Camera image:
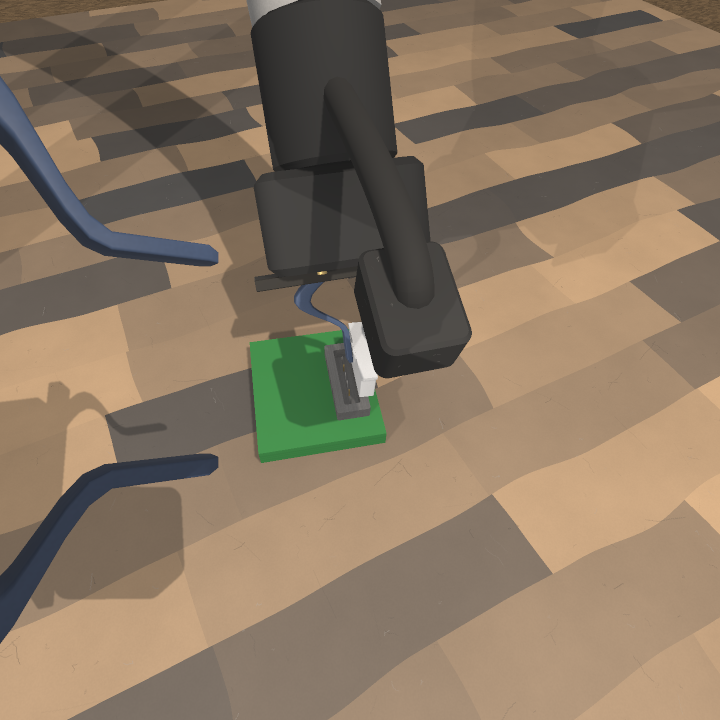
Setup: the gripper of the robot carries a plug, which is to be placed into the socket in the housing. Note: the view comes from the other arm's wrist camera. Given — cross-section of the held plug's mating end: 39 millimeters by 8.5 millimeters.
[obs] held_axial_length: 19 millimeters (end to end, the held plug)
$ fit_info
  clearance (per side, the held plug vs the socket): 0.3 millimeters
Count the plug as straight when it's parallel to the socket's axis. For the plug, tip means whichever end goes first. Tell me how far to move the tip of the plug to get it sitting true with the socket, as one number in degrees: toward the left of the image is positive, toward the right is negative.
-3°
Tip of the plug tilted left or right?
Left
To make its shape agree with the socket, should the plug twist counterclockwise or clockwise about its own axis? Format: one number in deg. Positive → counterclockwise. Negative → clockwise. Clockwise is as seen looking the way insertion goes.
1
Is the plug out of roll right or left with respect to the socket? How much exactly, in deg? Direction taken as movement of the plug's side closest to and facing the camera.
left, 1°
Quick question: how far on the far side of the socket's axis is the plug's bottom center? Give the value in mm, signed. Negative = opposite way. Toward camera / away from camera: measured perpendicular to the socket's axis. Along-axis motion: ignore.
4
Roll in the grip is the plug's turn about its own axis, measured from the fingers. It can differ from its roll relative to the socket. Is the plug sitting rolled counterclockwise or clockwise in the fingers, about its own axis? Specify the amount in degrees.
clockwise, 4°
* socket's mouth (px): (346, 375)
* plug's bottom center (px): (360, 369)
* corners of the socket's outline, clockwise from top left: (333, 350), (348, 348), (360, 402), (344, 404)
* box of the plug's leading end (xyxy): [347, 343, 374, 397]
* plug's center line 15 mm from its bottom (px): (362, 353)
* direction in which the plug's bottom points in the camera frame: [-0.07, 0.62, 0.78]
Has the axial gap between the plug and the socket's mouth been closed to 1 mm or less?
yes
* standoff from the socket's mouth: 1 mm
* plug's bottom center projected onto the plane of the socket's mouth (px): (360, 370)
